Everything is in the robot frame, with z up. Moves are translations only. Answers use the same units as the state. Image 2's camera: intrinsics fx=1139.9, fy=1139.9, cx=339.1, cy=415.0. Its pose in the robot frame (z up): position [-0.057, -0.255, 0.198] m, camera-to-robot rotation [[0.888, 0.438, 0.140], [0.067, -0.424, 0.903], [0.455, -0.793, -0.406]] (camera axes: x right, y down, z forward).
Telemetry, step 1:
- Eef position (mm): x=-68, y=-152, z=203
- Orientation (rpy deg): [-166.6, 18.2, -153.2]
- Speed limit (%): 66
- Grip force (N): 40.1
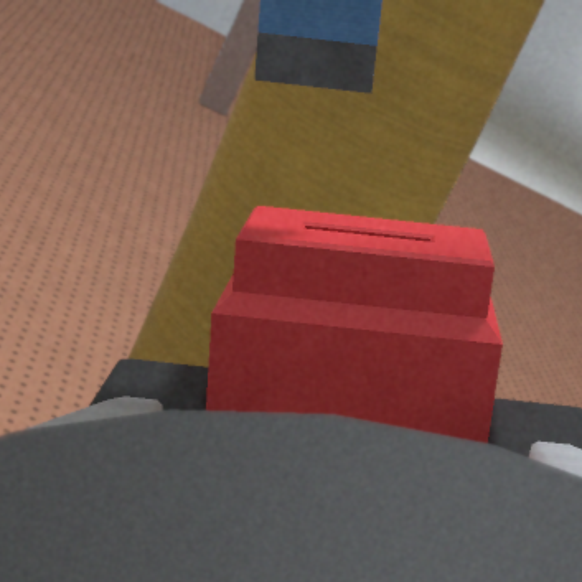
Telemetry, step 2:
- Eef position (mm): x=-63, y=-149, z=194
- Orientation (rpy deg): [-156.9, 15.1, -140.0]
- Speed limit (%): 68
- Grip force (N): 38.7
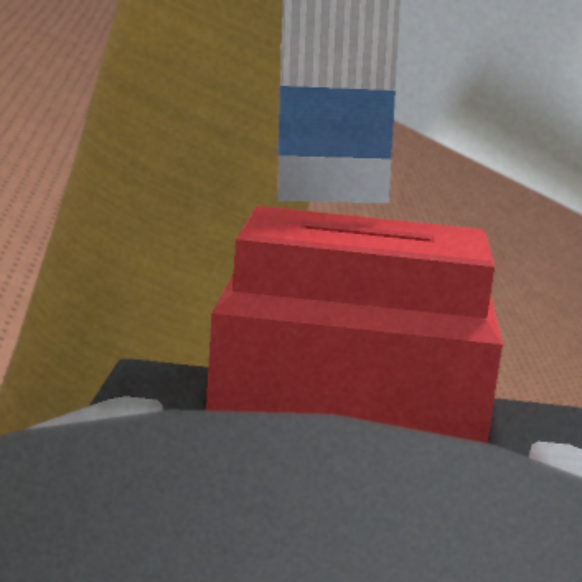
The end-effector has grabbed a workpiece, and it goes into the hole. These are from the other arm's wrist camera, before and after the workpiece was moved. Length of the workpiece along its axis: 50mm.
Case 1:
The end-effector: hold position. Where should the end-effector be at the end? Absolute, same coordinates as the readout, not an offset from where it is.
x=-63, y=-149, z=194

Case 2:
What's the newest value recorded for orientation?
[-156.9, 15.1, -140.0]
